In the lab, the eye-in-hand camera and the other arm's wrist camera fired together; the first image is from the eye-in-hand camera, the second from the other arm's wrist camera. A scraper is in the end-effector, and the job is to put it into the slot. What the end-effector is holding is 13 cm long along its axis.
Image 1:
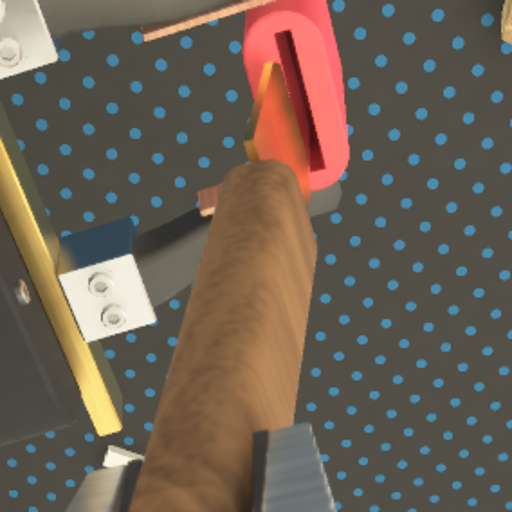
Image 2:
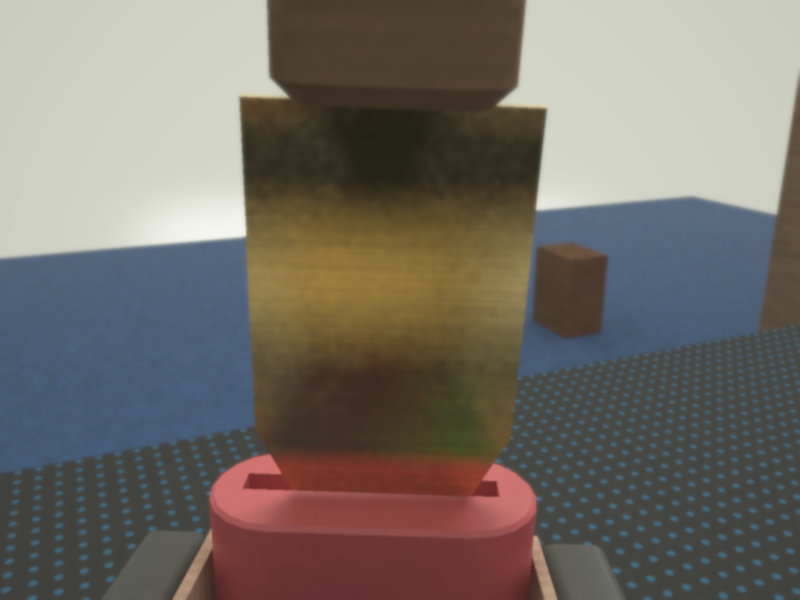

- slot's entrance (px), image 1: (300,103)
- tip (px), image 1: (292,113)
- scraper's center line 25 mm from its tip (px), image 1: (280,169)
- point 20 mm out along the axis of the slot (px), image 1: (301,143)
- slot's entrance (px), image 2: (371,484)
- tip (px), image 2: (381,491)
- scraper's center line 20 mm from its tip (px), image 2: (386,327)
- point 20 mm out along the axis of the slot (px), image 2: (373,318)
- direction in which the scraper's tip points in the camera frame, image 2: [-0.04, 0.92, 0.39]
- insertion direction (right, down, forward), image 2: [-0.02, 0.95, 0.31]
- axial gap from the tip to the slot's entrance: 0.5 mm
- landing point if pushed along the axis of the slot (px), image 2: (381,495)
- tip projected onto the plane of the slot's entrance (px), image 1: (292,112)
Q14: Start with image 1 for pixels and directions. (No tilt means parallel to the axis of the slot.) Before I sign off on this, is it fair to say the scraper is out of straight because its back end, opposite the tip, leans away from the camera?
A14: Yes
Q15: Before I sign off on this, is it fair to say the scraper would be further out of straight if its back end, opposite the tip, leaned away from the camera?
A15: Yes
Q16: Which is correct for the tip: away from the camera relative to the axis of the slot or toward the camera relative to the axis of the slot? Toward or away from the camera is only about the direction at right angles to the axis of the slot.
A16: away
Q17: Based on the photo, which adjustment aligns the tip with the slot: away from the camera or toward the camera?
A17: toward
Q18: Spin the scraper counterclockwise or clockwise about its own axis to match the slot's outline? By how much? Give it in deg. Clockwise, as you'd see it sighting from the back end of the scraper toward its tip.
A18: clockwise, 1°
